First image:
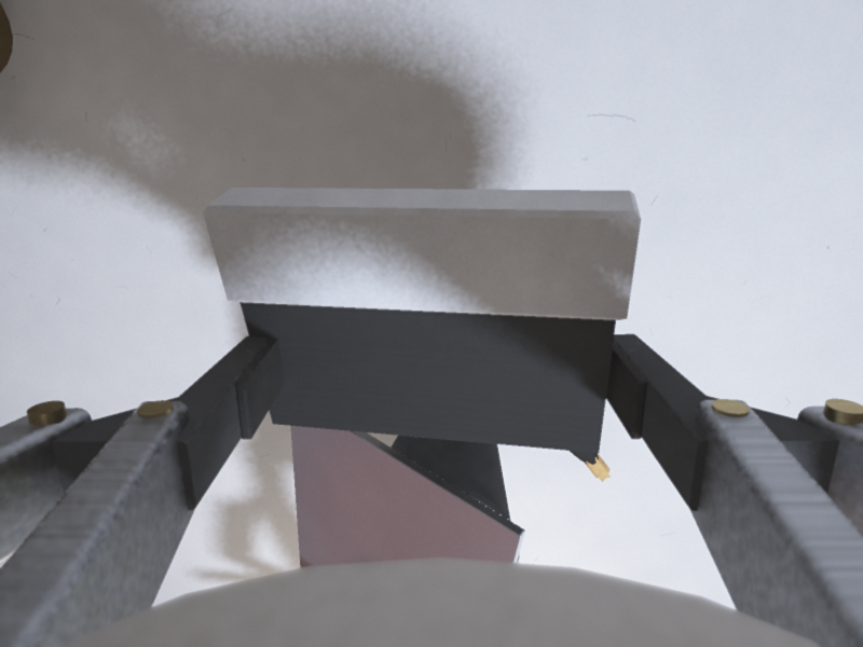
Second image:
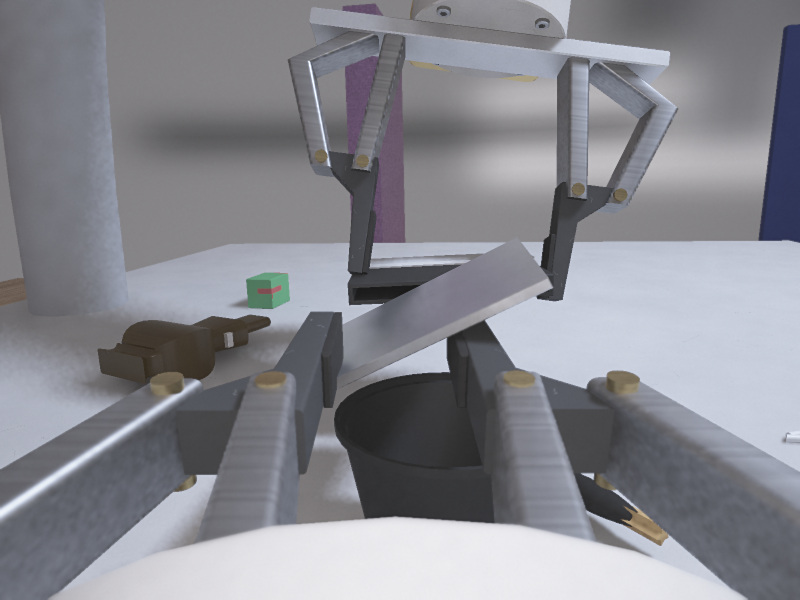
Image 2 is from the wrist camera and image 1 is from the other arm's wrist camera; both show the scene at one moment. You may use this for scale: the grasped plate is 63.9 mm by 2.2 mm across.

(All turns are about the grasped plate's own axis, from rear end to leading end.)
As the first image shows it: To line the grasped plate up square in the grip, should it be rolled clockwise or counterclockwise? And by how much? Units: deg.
Counterclockwise, 28°
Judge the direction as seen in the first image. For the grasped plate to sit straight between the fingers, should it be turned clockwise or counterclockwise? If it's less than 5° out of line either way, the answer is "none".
Counterclockwise
